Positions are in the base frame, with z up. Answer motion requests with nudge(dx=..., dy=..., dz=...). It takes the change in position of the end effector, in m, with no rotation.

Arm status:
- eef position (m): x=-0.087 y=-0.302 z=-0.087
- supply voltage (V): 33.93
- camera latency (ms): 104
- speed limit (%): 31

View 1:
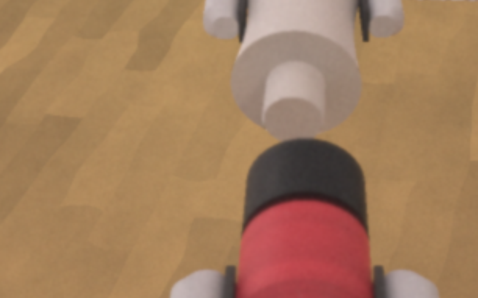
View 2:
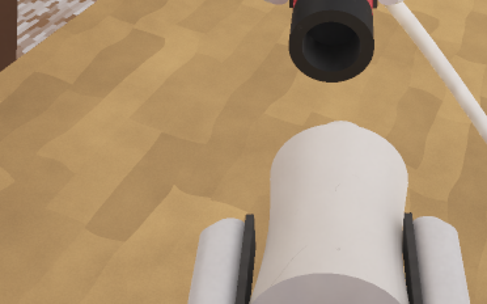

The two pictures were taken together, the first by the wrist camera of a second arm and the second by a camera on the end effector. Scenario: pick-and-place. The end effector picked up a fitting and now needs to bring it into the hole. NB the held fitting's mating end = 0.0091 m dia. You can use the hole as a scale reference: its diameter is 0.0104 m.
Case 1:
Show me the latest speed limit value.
31%
